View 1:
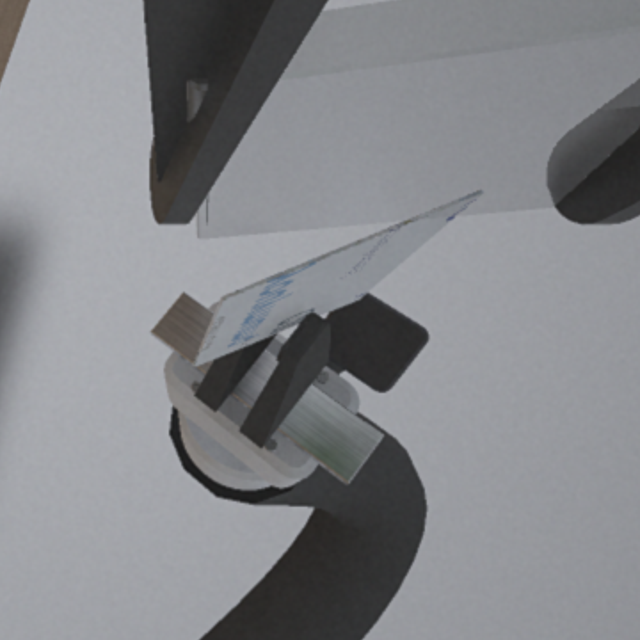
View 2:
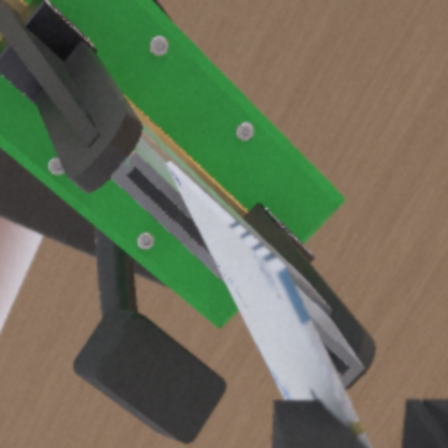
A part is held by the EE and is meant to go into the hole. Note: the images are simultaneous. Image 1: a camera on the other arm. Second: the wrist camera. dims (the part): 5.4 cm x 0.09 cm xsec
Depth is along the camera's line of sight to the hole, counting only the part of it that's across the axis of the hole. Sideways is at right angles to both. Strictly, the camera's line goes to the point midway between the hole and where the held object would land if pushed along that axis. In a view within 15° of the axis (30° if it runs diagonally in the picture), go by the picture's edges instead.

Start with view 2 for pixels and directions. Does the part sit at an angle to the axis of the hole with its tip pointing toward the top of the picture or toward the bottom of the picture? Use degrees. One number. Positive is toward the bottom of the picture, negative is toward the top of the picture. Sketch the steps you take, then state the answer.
Tip at (239, 303)
30 mm back along its center line: (275, 353)
If it were straight, that would be at (257, 354)
The difference has a component of 1.4 px toward the top of the picture
At about 6.65 px/mm, that's 1.4 / 6.65 = 0.2 mm
Its tail end leans asin(0.2 / 30) = 0° that way
Answer: 0

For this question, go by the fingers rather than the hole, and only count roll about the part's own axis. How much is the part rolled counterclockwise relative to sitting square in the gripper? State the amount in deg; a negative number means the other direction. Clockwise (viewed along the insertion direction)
27

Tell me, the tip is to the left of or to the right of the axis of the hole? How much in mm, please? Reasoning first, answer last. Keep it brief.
Tip at (239, 303), hole at (242, 276)
Gap along the axis ≈ 10.9 mm
Pushed straight in, it lands at (233, 289)
Its miss has a component of 8.1 px left
Scale that way ≈ 5.43 px/mm
Offset = 8.1 / 5.43 = 1.5 mm
Answer: Left, 1.5 mm

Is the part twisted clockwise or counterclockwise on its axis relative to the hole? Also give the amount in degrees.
Clockwise, 20°

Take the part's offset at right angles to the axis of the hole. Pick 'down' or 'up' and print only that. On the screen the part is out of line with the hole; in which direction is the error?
down

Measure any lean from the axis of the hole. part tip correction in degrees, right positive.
5

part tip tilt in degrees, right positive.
-5
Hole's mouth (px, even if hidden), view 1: (363, 208)
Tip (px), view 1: (351, 244)
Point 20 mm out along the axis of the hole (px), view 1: (343, 248)
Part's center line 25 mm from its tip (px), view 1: (321, 279)
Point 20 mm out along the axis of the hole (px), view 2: (253, 303)
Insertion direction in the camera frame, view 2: [0.01, -0.37, 0.93]
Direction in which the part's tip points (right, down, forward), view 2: [-0.08, -0.36, 0.93]
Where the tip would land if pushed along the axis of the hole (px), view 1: (363, 222)

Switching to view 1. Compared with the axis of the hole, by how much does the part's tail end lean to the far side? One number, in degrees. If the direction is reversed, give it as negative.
1
